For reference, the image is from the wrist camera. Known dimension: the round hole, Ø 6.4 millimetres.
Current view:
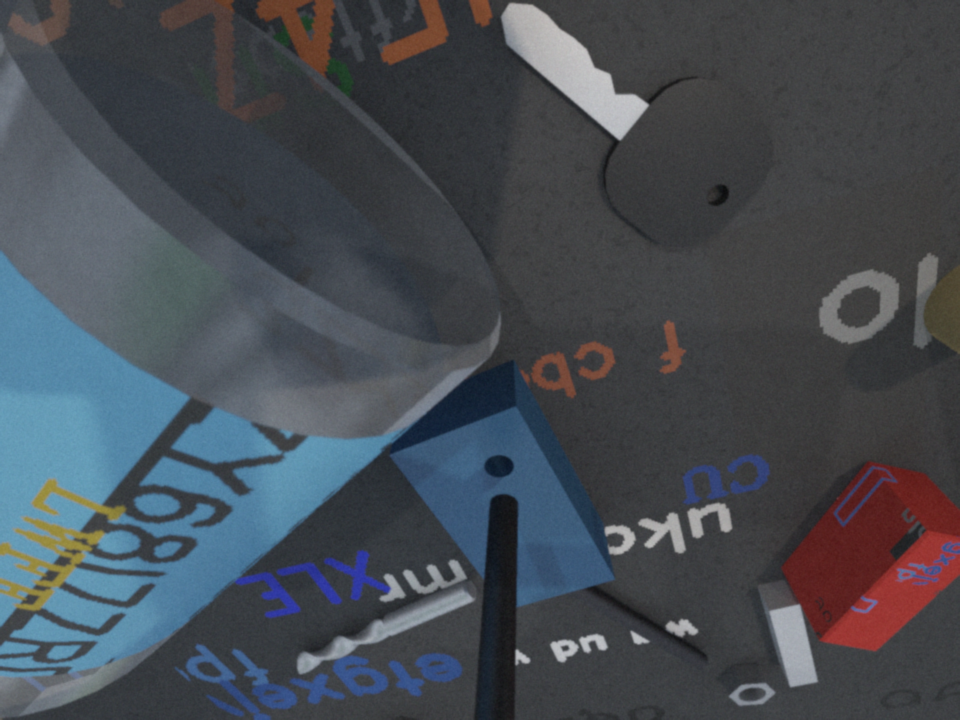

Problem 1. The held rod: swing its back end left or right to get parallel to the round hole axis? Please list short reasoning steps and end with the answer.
Tip at (504,502)
30 mm back along its center line: (497,656)
If it were straight, that would be at (506,651)
The difference has a component of 9.5 px left
At about 6.63 px/mm, that's 9.5 / 6.63 = 1.4 mm
Its back end leans asin(1.4 / 30) = 3° that way, so its tip points right
Answer: Right
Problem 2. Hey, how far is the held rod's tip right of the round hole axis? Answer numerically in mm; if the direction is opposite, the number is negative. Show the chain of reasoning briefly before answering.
Tip at (504,502), round hole at (499,466)
Gap along the axis ≈ 10.3 mm
Pushed straight in, it lands at (503,466)
Its miss has a component of 4.3 px right
Scale that way ≈ 4.7 px/mm
Offset = 4.3 / 4.7 = 0.9 mm
Answer: 0.9
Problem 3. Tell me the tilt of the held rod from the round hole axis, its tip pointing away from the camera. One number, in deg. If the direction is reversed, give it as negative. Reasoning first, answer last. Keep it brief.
Tip at (504,502)
30 mm back along its center line: (497,656)
If it were straight, that would be at (506,651)
The difference has a component of 6.0 px farther from the camera
At about 3.79 px/mm, that's 6.0 / 3.79 = 1.6 mm
Its back end leans asin(1.6 / 30) = 3° that way, so its tip points closer to the camera
Answer: -3
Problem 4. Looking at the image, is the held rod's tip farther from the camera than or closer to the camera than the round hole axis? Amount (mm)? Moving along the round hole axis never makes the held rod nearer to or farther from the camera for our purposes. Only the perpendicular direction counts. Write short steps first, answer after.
Tip at (504,502), round hole at (499,466)
Gap along the axis ≈ 10.3 mm
Pushed straight in, it lands at (503,466)
Its miss has a component of 0.1 px farther from the camera
Scale that way ≈ 3.53 px/mm
Offset = 0.1 / 3.53 = 0.0 mm
Answer: 0.0 mm
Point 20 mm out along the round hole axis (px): (499,542)
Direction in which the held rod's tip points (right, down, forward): [0.07, -0.57, 0.82]
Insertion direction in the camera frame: [0.03, -0.52, 0.85]
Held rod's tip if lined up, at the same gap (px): (499,502)
